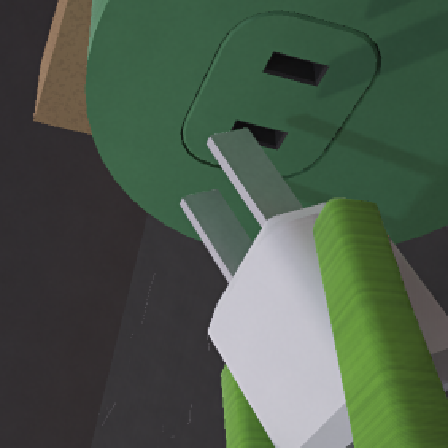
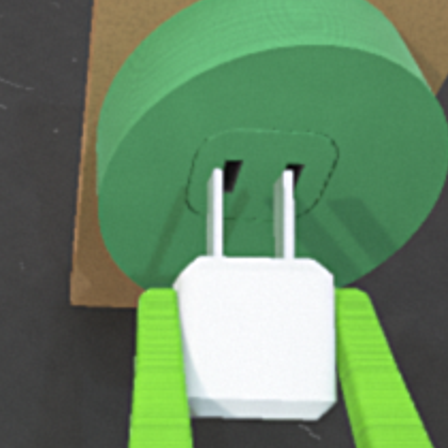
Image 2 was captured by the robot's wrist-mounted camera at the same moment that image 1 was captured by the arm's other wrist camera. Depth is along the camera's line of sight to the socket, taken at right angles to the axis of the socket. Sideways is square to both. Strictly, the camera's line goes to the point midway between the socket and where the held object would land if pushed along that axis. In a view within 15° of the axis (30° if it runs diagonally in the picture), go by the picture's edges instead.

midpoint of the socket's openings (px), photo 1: (275, 103)
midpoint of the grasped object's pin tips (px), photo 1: (211, 165)
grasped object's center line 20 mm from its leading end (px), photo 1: (281, 272)
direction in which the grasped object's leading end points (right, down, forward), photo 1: [-0.41, -0.82, 0.40]
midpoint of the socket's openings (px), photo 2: (259, 178)
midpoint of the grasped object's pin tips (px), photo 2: (248, 175)
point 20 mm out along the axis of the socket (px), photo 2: (277, 248)
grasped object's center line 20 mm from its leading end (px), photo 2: (249, 280)
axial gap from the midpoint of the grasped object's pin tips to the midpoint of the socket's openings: 9 mm
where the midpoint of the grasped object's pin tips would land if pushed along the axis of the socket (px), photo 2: (241, 144)
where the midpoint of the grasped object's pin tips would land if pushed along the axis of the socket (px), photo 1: (209, 121)
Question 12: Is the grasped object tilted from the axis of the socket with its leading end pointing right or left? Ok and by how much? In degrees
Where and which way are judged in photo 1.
26° left
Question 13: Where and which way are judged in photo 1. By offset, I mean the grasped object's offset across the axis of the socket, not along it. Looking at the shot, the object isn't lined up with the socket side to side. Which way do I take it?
Right
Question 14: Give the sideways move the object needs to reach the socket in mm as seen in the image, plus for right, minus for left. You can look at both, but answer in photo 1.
+10 mm
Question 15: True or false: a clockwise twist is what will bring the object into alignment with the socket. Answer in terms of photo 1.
True
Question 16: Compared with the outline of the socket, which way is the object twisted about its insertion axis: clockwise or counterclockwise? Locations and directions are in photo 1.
It's twisted counterclockwise.
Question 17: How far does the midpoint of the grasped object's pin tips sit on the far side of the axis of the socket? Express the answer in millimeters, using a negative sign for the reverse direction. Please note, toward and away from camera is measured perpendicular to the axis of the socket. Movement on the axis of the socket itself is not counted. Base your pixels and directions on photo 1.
+2
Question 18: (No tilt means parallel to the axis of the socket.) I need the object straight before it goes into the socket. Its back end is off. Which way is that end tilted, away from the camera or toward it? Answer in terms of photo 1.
Away from the camera.
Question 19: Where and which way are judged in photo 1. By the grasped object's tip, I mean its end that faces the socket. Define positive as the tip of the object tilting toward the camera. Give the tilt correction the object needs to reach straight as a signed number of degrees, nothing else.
-14
